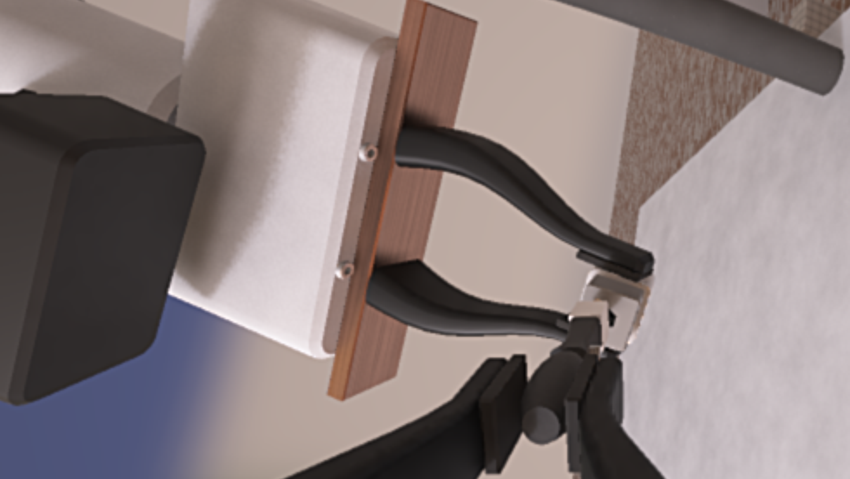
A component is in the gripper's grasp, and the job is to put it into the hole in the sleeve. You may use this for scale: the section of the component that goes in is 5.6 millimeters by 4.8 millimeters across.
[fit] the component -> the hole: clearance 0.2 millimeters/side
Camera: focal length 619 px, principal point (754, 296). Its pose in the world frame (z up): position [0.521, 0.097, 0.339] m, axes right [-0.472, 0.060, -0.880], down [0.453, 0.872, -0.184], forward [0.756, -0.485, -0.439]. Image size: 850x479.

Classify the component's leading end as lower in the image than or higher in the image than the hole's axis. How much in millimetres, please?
3.1 mm higher
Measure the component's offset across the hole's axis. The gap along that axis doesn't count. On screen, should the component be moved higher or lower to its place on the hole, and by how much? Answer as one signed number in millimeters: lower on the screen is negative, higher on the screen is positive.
-3.1 mm
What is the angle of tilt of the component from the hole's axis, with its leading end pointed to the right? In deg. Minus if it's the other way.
-3.3
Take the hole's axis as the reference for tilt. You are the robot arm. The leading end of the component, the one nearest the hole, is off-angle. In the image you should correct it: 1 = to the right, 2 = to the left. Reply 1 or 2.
1
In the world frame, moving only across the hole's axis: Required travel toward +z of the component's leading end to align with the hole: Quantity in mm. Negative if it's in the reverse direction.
-2.3
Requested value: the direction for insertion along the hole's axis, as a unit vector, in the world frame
[0.62, -0.71, -0.33]
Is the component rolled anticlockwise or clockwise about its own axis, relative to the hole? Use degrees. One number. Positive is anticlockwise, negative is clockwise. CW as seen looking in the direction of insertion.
19.1
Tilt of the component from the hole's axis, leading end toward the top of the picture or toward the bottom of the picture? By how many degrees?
0.6° down
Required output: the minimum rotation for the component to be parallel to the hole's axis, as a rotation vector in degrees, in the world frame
[2, 2, -2]
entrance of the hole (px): (605, 318)
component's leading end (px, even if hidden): (598, 307)
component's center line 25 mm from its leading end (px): (582, 339)
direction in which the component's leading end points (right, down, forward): [-0.10, -0.27, 0.96]
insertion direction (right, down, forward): [-0.05, -0.28, 0.96]
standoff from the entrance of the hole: 0.3 mm
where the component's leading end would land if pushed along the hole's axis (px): (598, 307)
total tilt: 3.4°
